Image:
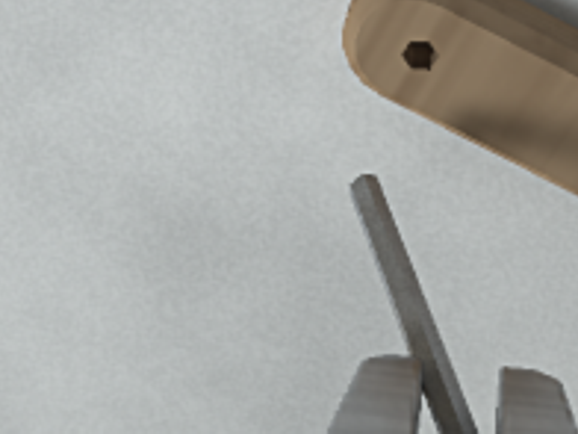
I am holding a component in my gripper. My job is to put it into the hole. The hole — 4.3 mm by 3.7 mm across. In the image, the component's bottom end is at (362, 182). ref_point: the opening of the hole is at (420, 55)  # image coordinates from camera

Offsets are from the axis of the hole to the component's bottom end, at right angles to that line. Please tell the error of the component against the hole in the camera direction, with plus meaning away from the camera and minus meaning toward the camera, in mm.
+10.5 mm
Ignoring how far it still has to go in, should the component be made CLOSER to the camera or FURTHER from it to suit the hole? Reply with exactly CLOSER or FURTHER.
CLOSER
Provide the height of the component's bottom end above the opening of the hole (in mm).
9.7 mm
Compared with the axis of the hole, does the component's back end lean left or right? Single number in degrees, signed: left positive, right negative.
-29
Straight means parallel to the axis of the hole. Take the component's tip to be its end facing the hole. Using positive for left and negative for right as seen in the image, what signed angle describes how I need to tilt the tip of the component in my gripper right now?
-29°
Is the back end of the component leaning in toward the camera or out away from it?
away
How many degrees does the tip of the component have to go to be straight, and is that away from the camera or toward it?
17°, away from the camera
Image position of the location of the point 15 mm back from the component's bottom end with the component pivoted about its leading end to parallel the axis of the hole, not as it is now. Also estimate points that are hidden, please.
(340, 288)
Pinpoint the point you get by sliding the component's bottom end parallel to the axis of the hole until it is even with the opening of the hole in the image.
(373, 126)
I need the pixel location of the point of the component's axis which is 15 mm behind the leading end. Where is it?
(412, 314)
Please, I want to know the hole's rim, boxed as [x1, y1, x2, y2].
[402, 41, 438, 70]
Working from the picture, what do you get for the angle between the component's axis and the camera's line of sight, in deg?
61°
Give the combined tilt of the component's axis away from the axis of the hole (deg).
34°
